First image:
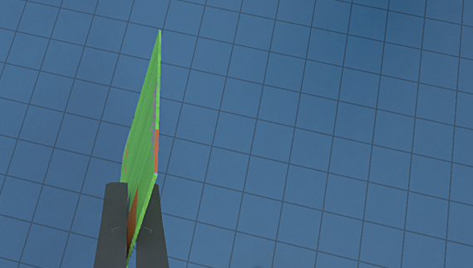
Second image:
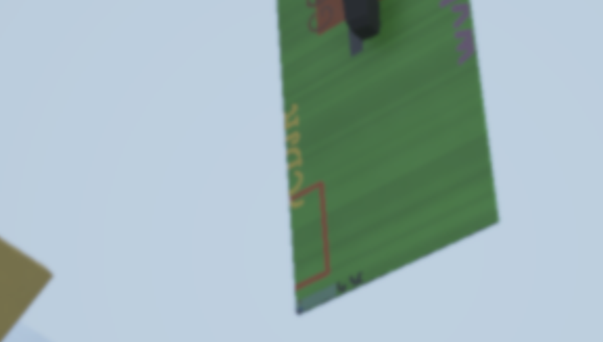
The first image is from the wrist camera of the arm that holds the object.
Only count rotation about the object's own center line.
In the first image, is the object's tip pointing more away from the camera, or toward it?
away

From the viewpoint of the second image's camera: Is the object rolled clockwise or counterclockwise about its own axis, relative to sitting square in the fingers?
counterclockwise
